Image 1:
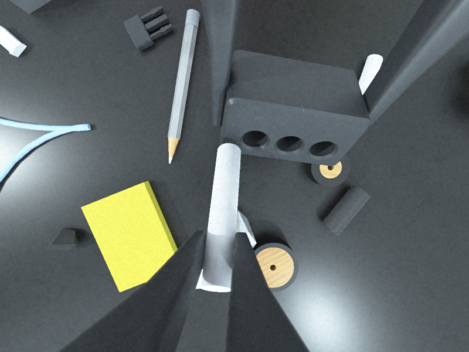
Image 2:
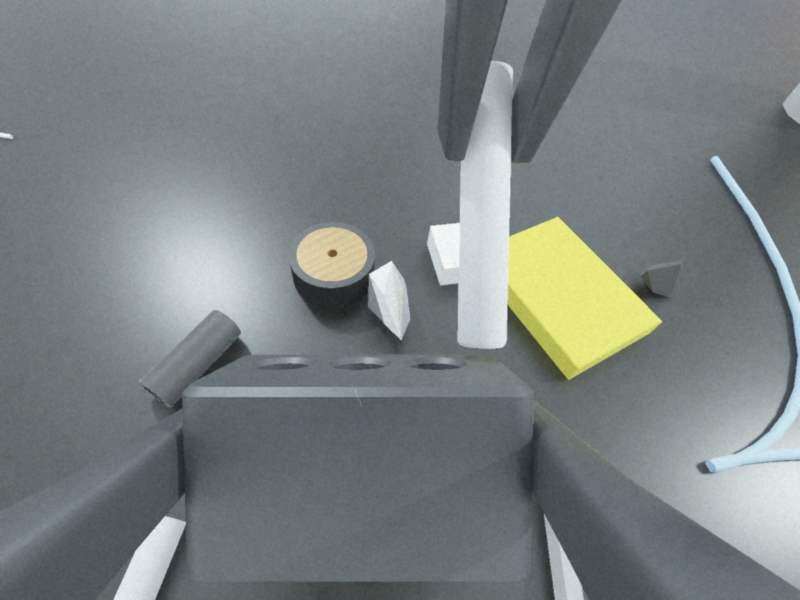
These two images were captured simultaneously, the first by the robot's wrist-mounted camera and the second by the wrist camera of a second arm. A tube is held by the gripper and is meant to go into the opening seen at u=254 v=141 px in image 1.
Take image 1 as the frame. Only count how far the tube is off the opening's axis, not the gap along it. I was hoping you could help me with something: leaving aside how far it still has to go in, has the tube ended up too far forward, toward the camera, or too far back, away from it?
back
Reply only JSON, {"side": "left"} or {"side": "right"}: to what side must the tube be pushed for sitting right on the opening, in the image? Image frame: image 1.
{"side": "right"}
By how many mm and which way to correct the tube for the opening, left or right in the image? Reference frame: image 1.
13.3 mm right
